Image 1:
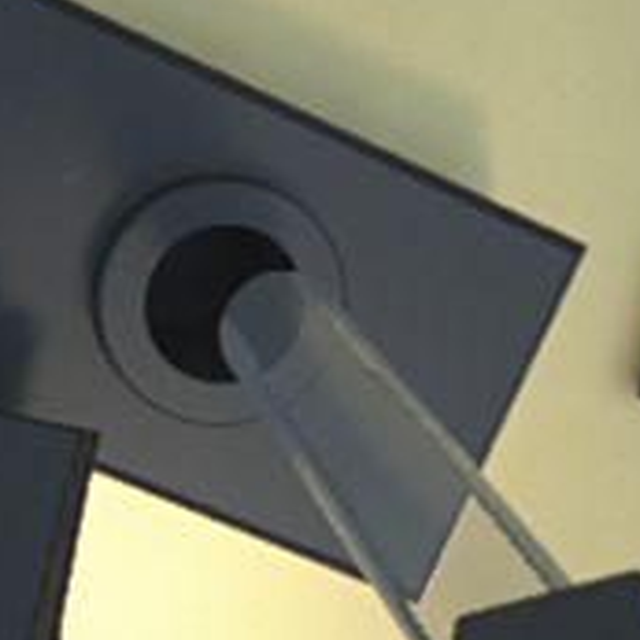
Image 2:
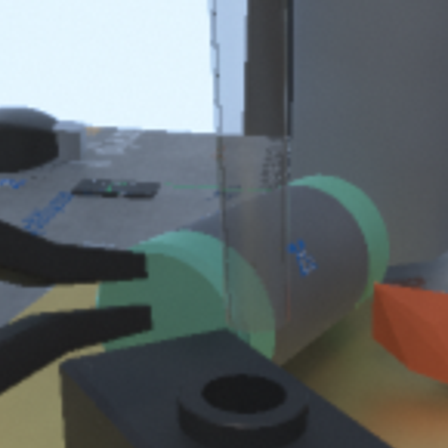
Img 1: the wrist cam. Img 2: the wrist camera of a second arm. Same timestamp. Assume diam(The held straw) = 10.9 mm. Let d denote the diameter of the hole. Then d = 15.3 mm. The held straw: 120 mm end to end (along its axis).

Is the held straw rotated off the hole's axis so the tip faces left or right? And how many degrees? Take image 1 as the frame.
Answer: 1 degree right
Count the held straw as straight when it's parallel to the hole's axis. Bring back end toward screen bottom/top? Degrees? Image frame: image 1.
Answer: Toward screen top, 6°
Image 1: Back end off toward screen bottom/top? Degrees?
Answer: Toward screen bottom, 6°
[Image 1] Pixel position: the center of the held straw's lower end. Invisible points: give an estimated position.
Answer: (281, 330)
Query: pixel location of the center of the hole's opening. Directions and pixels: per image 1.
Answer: (224, 304)
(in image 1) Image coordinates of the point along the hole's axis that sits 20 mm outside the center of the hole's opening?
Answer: (272, 344)
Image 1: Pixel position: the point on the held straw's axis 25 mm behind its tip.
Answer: (348, 421)
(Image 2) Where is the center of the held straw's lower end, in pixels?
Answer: (257, 317)
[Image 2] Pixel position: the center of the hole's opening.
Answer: (244, 393)
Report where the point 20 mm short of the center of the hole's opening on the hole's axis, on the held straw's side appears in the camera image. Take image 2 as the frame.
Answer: (248, 287)
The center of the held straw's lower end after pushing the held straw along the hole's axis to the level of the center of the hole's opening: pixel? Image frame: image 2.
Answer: (253, 395)
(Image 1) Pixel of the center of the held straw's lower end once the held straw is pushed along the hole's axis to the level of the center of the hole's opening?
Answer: (245, 301)
